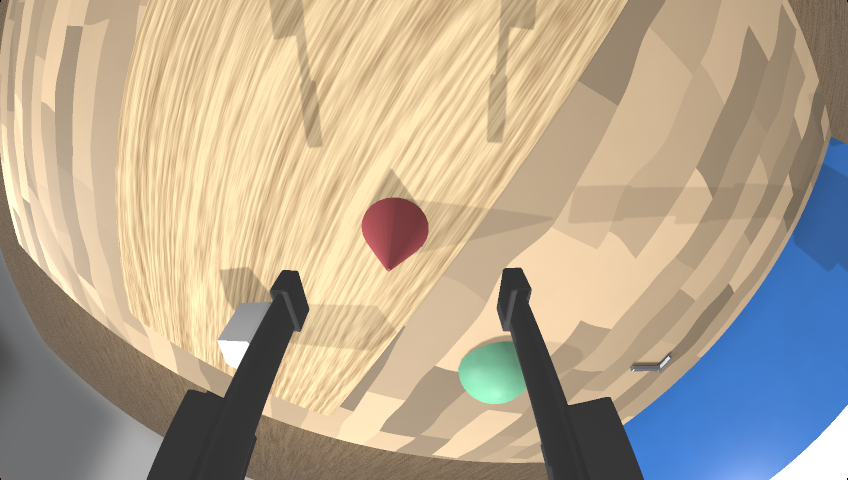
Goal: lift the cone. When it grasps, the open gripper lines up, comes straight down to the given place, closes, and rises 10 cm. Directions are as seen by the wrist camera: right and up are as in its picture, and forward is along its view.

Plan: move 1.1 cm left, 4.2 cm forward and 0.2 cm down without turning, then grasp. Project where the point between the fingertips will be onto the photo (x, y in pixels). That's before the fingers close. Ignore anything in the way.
(386, 282)

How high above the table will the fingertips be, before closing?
3.2 cm

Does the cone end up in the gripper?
No.

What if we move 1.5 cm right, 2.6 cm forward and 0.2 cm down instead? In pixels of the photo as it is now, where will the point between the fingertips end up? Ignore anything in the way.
(434, 287)

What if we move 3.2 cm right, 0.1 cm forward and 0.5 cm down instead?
(476, 302)

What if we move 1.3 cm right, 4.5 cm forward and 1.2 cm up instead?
(429, 257)

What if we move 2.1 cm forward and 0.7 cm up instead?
(403, 270)

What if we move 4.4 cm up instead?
(399, 186)

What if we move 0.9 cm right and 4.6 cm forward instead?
(422, 278)

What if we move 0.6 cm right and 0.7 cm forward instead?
(414, 289)

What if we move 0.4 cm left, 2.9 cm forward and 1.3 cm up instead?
(396, 257)
